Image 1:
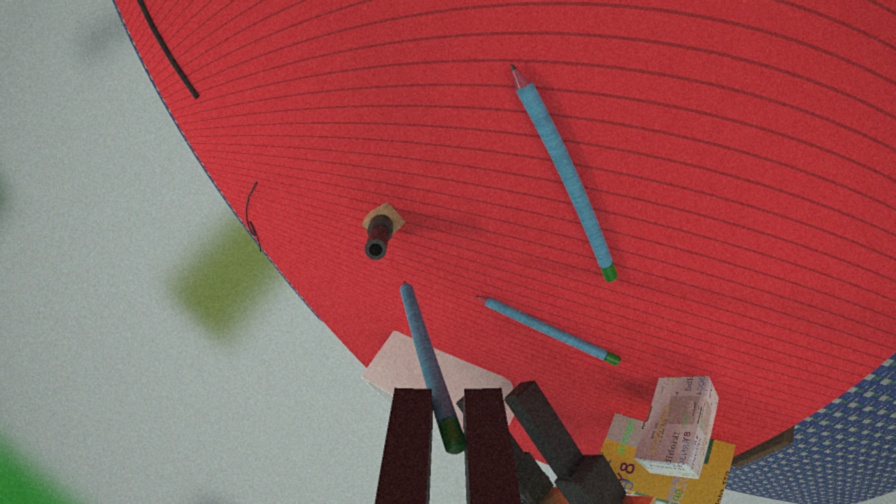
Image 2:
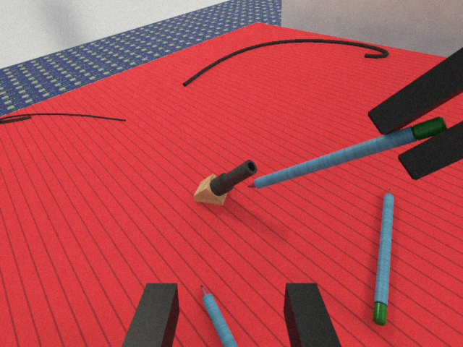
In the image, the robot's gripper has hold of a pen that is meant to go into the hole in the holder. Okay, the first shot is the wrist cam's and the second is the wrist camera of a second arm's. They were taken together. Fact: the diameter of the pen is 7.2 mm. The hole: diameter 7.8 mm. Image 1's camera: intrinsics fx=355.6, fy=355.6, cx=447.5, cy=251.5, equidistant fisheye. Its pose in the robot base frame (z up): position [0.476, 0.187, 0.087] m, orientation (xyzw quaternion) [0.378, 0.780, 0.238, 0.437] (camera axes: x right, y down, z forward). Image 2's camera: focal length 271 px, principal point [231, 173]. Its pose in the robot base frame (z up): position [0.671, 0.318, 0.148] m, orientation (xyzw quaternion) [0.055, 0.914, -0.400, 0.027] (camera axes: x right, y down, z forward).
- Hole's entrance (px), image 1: [375, 249]
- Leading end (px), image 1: [404, 281]
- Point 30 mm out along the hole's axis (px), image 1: [370, 272]
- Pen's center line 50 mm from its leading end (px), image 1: [419, 332]
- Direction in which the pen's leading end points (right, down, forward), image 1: [-0.24, -0.39, 0.89]
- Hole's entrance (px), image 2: [251, 166]
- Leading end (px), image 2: [248, 186]
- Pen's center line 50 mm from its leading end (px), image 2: [310, 166]
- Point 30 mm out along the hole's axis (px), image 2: [281, 148]
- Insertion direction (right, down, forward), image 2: [-0.64, 0.40, 0.66]
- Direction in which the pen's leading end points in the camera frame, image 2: [-0.67, 0.26, 0.69]
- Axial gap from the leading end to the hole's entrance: 3.9 mm
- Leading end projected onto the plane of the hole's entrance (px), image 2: [244, 188]
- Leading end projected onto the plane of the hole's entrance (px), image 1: [404, 278]

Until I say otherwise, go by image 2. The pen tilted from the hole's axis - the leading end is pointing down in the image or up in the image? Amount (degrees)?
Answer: Up, 8°

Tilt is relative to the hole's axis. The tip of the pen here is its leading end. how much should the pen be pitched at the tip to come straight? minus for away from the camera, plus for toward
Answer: +3°

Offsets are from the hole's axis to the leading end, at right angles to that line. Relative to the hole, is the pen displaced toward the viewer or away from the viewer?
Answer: Toward the viewer

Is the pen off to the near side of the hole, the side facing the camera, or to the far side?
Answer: near

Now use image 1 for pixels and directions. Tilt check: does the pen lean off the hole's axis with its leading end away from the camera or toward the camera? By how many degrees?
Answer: 0°
